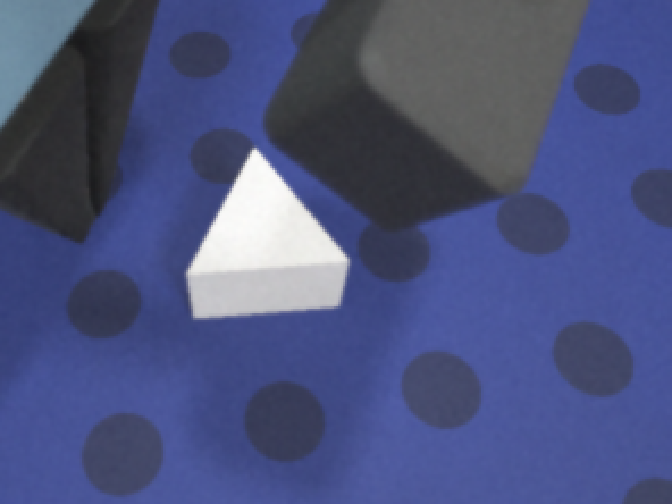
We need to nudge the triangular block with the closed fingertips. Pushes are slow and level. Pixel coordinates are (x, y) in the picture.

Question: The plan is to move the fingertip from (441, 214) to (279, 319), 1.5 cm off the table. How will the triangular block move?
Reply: It slides, and turns clockwise by about 70° (seen from above).

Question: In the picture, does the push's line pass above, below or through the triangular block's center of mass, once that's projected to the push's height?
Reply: Below it

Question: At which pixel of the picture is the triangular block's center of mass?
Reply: (262, 250)

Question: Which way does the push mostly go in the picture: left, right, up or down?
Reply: left
